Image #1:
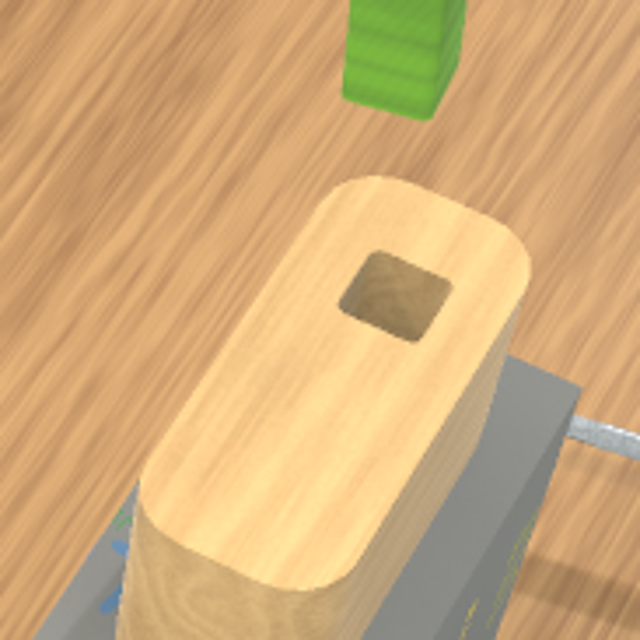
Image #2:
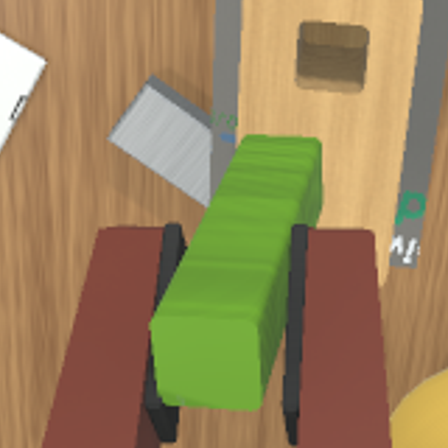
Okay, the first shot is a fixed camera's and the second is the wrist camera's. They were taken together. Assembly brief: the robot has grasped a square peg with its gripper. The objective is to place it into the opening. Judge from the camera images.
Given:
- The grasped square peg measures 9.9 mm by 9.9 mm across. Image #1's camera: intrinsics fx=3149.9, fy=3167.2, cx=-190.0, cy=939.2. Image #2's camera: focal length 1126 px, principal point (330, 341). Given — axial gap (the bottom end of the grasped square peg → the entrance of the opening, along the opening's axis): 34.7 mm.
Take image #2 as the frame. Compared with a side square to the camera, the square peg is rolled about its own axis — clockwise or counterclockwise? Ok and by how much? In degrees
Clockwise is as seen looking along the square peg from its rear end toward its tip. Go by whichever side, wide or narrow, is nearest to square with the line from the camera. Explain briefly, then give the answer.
Across its tip, its midline runs from (242, 171) to (322, 175)
Square to the camera, that would run from (244, 158) to (319, 189)
So it's rolled about 22° counterclockwise
Final answer: counterclockwise, 22 degrees
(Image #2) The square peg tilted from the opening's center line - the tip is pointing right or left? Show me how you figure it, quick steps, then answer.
Tip at (282, 173)
30 mm back along its center line: (233, 297)
If it were straight, that would be at (259, 300)
The difference has a component of 26.5 px left
At about 9.95 px/mm, that's 26.5 / 9.95 = 2.7 mm
Its rear end leans asin(2.7 / 30) = 5° that way, so its tip points right
Final answer: right
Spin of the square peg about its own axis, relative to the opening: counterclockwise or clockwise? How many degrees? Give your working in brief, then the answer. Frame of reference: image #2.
Across its tip, its midline runs from (242, 171) to (322, 175)
Matched to the opening, that would run from (242, 168) to (322, 179)
So it's rolled about 6° counterclockwise
Final answer: counterclockwise, 6 degrees
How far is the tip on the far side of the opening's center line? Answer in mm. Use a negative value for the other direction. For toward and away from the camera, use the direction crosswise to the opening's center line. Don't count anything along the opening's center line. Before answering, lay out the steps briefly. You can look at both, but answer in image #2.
Image #2: tip at (282, 173), opening at (331, 57)
Image #1: tip at (400, 78), opening at (395, 296)
Let g be the gap along the axis, d the offset away from image #2's camera, and s the offset to the right in image #2
s ≈ -4.2 mm
In image #2 it looks 14.4 mm out along the axis: 0.33 g + 0.94 d + 0.04 s = 14.4
In image #1 it looks 21.5 mm out along the axis: 0.66 g - 0.72 d - 0.24 s = 21.5
Solving: g = 34.7 mm, d = 3.3 mm
Final answer: 3.3
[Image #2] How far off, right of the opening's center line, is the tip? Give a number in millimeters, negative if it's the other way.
-4.2
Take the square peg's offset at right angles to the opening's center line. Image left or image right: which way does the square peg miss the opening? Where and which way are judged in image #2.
Image left
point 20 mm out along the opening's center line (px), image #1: (426, 174)
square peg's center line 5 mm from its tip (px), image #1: (404, 42)
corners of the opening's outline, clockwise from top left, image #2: (298, 19), (370, 26), (363, 95), (293, 88)
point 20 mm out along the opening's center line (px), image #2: (325, 109)
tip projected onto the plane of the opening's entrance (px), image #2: (300, 74)
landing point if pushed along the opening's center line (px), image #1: (348, 298)
